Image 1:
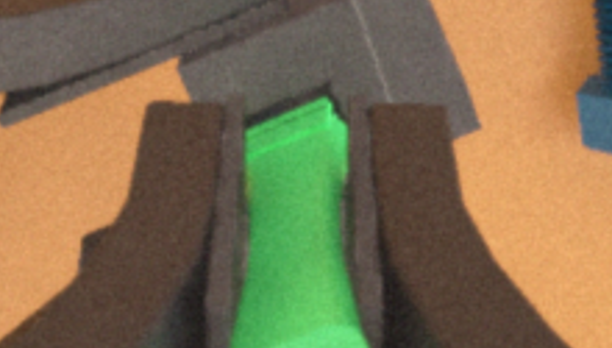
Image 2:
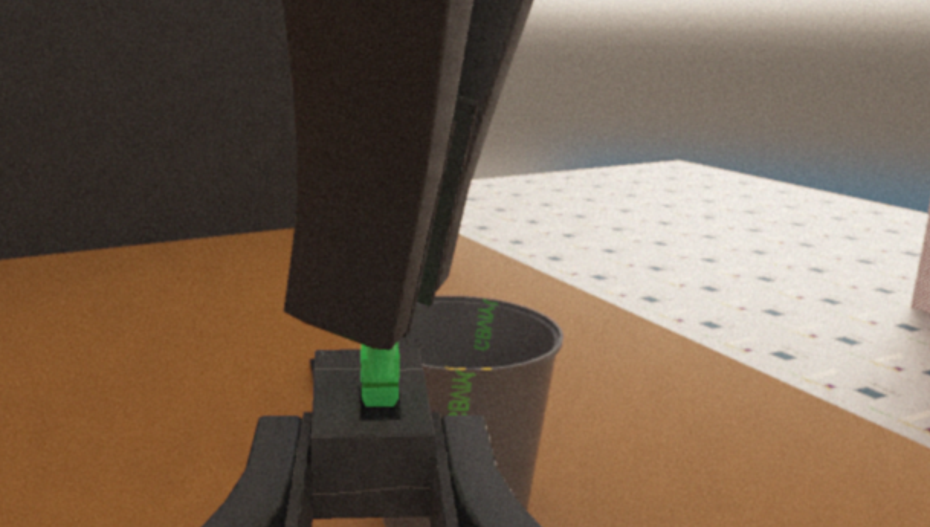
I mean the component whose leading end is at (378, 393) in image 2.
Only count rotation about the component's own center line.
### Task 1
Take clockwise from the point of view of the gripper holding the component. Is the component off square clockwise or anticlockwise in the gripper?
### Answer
anticlockwise
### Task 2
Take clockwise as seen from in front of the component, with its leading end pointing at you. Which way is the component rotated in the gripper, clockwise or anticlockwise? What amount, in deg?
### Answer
clockwise, 24°
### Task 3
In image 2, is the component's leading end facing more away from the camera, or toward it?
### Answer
away
